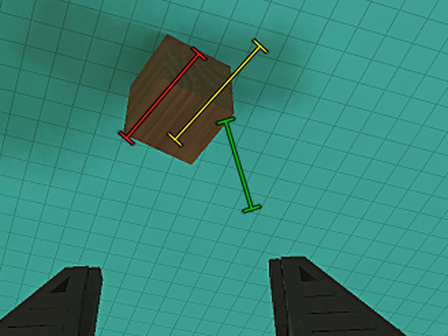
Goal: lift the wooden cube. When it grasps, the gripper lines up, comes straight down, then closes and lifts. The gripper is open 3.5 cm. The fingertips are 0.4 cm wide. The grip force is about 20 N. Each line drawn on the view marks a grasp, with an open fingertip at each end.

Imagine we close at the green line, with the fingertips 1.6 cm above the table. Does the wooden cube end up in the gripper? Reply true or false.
false
